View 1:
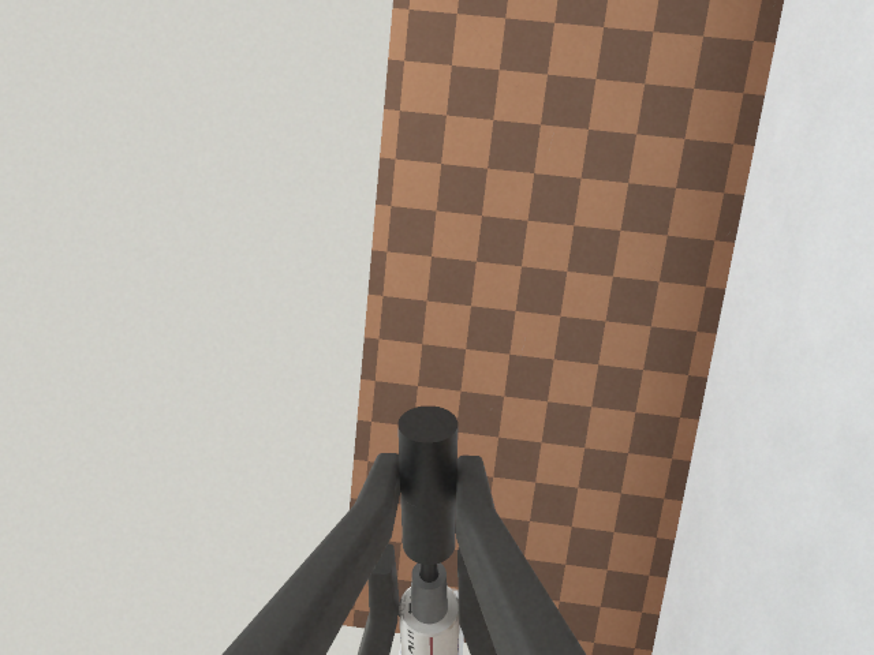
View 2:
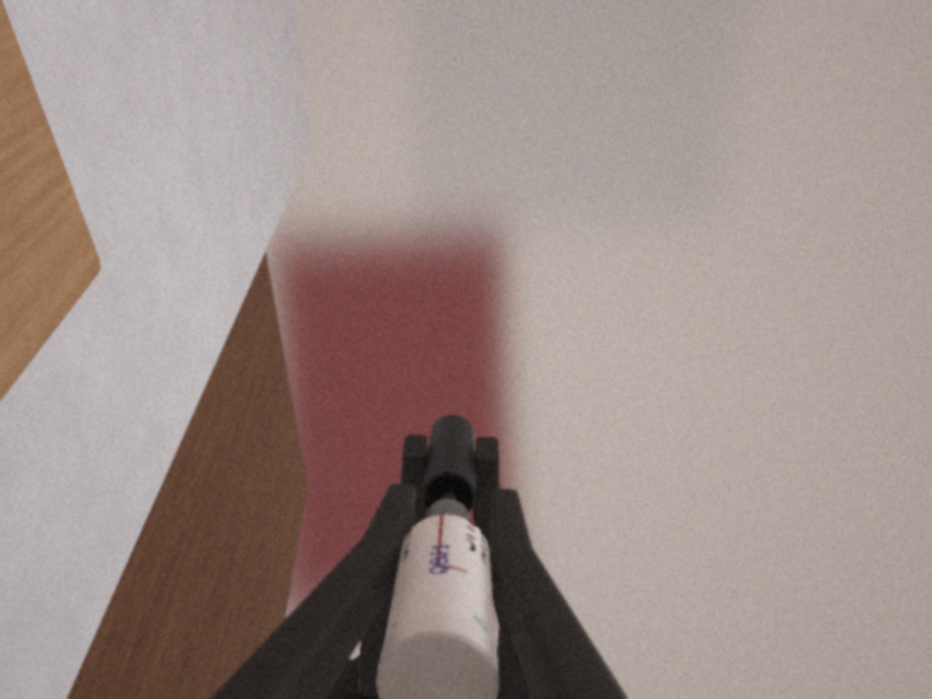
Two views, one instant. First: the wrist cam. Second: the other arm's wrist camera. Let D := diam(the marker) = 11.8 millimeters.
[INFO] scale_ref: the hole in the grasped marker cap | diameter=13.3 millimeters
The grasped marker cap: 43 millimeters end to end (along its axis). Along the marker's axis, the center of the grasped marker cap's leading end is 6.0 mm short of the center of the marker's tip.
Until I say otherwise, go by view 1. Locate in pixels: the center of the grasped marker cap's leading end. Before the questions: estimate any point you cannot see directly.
(429, 543)
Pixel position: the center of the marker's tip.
(428, 550)
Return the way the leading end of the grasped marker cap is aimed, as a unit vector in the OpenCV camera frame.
[0.01, 0.88, 0.48]
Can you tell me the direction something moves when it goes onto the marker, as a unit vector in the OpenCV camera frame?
[0.01, 0.86, 0.52]
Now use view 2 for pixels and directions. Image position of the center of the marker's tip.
(448, 499)
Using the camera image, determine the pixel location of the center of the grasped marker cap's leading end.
(448, 497)
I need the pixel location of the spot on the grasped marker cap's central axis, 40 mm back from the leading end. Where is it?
(452, 439)
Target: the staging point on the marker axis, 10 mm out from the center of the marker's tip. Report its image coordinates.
(449, 482)
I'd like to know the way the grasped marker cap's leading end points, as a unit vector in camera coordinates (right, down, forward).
[-0.02, 0.27, -0.96]
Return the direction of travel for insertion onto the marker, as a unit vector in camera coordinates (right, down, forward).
[-0.01, 0.22, -0.97]
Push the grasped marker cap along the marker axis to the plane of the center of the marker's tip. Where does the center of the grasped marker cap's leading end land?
(447, 507)
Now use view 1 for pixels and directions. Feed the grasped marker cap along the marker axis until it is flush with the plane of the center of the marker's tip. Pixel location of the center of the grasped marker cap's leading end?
(429, 557)
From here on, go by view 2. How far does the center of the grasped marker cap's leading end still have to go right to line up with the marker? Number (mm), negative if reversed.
0
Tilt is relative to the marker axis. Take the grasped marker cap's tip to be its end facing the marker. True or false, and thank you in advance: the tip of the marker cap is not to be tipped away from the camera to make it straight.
True
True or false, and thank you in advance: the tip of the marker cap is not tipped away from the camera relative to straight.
False
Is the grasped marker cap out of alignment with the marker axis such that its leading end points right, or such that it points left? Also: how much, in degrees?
0°
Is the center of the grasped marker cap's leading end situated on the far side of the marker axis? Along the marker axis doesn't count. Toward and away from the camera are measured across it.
Yes
